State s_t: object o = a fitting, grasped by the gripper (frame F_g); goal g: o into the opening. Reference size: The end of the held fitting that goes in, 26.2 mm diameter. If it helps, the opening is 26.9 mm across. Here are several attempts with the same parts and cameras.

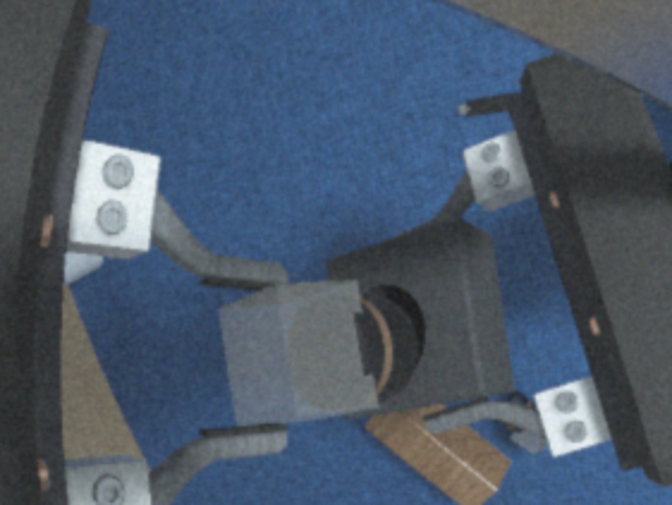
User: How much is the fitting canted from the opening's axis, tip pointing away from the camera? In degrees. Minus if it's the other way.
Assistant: -4
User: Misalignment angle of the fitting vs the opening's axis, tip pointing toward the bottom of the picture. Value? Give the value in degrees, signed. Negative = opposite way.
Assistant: -5
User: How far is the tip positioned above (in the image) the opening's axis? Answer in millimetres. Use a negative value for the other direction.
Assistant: -3.7
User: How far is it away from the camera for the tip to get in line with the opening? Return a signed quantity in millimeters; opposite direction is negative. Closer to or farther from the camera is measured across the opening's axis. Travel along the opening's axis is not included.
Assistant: 2.0

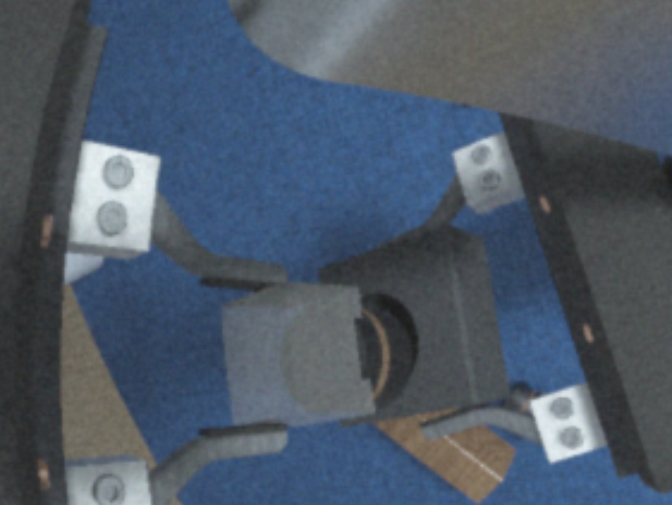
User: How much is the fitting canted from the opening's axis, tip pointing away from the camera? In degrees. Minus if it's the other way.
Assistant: 1
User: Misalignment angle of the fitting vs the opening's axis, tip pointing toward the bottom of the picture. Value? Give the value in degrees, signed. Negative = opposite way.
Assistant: 2
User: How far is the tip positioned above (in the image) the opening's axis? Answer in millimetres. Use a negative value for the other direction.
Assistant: -3.8
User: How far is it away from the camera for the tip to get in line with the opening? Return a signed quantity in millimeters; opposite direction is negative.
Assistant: 0.4

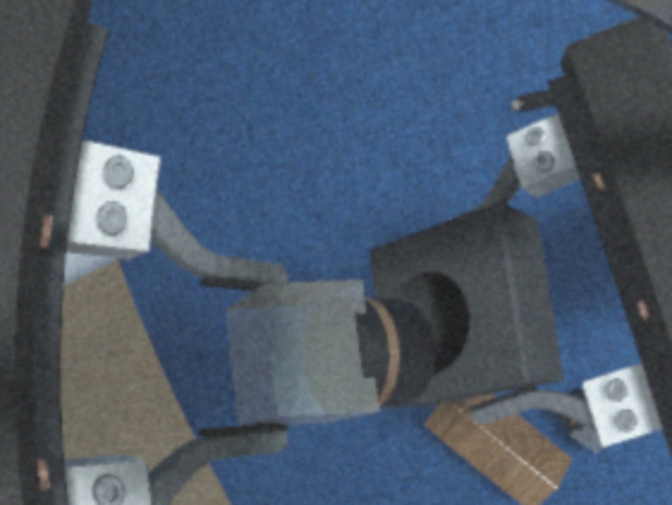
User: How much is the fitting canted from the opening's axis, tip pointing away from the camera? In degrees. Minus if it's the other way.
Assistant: -11
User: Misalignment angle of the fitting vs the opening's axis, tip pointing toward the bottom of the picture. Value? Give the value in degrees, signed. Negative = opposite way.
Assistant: -4
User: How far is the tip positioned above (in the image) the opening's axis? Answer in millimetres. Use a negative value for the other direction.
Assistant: -7.9
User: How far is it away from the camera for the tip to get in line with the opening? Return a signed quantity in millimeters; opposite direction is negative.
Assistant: -0.6

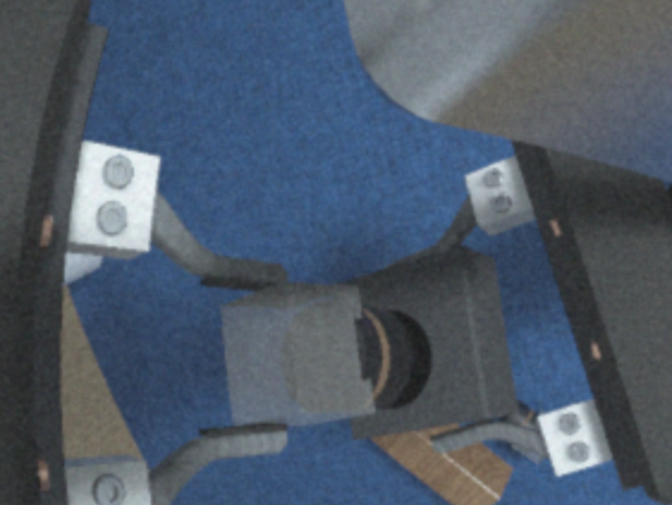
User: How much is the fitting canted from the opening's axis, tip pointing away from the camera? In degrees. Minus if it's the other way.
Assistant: 0
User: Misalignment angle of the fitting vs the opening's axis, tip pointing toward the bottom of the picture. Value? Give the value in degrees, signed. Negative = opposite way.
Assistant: 0
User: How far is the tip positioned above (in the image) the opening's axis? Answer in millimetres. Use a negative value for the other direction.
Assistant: 0.0
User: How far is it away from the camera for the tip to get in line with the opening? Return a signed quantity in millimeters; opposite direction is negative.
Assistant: 0.0

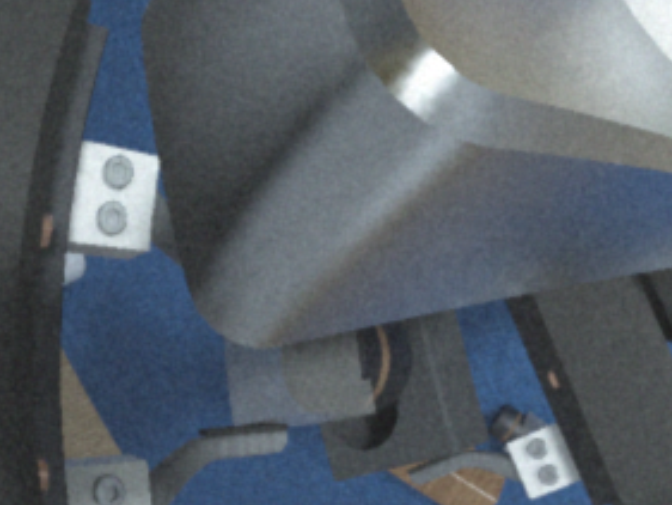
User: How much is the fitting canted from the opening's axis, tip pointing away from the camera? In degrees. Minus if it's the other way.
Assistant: 0
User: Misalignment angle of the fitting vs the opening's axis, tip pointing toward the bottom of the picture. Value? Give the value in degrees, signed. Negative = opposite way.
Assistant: 3
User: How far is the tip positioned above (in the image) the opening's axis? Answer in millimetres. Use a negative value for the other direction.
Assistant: 11.3
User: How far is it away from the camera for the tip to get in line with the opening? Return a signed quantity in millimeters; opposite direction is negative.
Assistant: 12.3

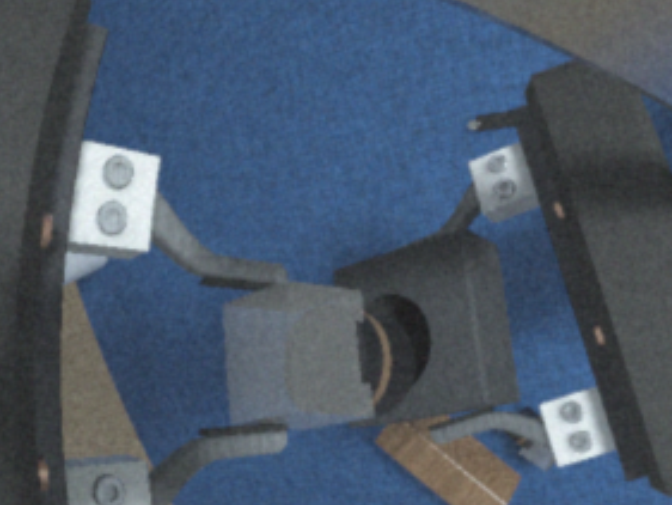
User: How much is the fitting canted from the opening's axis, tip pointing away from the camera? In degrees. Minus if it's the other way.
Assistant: -1
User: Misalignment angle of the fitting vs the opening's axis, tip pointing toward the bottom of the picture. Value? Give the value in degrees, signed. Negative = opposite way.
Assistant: 1
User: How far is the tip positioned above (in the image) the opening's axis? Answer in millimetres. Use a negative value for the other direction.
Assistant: -5.9

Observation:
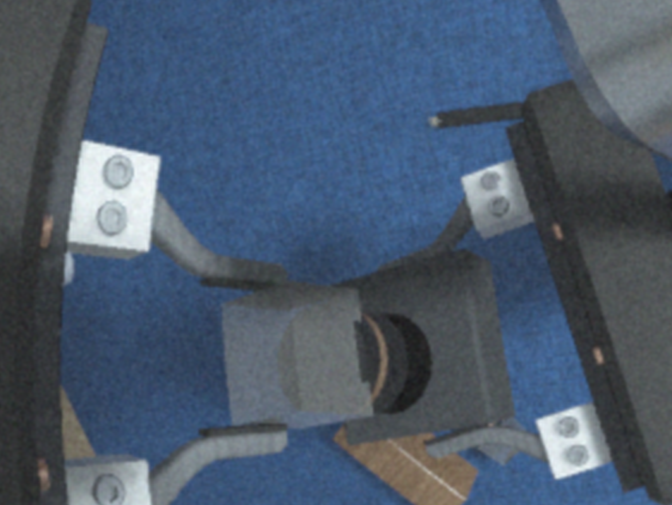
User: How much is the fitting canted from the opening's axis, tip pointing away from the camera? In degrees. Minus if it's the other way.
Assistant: -2
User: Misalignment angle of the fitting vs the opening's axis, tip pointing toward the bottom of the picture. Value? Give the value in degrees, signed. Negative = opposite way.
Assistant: 2
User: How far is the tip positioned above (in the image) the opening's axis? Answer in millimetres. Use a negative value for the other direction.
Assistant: -0.3
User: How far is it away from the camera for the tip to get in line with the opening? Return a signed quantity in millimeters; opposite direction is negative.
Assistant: -3.1

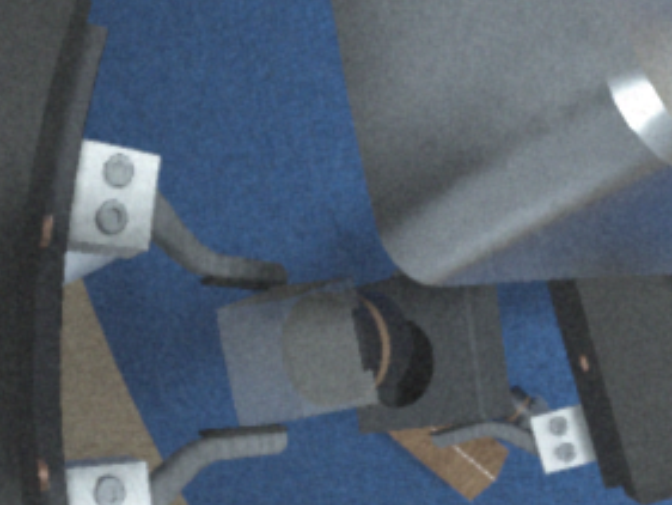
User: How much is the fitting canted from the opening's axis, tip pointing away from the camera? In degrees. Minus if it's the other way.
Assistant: 0
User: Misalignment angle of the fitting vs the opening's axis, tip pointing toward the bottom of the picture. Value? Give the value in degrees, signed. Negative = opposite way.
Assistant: -6
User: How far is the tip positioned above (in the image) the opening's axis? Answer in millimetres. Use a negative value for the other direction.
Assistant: 5.7
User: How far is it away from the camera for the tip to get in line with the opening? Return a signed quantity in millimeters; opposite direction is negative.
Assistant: 6.7
